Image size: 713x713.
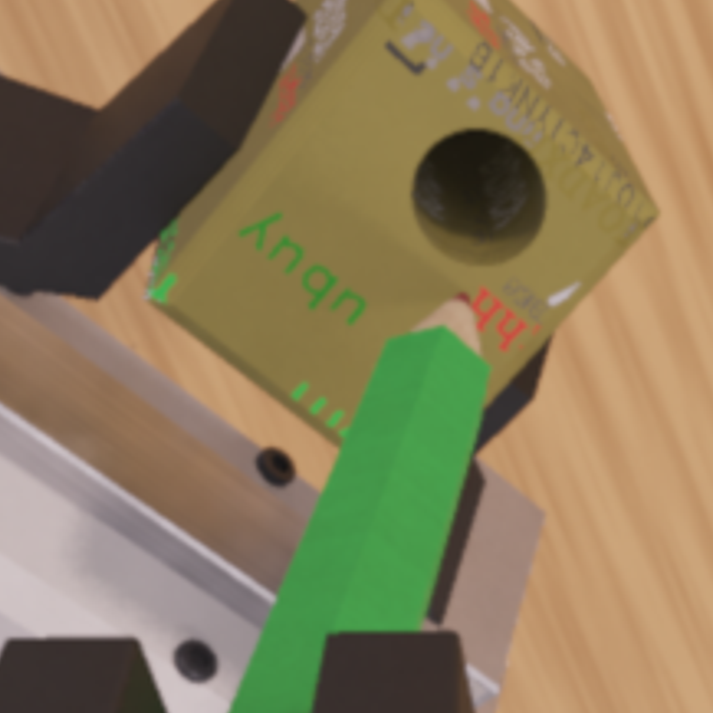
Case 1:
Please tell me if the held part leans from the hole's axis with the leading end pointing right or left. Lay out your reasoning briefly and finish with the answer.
Leading end at (463, 297)
50 mm back along its center line: (363, 582)
If it were straight, that would be at (516, 564)
The difference has a component of 154.1 px left
At about 16.55 px/mm, that's 154.1 / 16.55 = 9.3 mm
Its back end leans asin(9.3 / 50) = 11° that way, so its leading end points right
Answer: Right
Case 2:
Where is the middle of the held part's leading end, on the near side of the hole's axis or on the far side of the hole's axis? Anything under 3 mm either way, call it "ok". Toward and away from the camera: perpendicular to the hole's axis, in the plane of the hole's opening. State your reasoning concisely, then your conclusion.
Leading end at (463, 297), hole at (479, 198)
Gap along the axis ≈ 0.6 mm
Pushed straight in, it lands at (463, 295)
Its miss has a component of 91.7 px to the far side
Scale that way ≈ 12.47 px/mm
Offset = 91.7 / 12.47 = 7.4 mm
Answer: Far side
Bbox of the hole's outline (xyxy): [411, 128, 546, 266]
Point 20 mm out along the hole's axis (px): (499, 277)
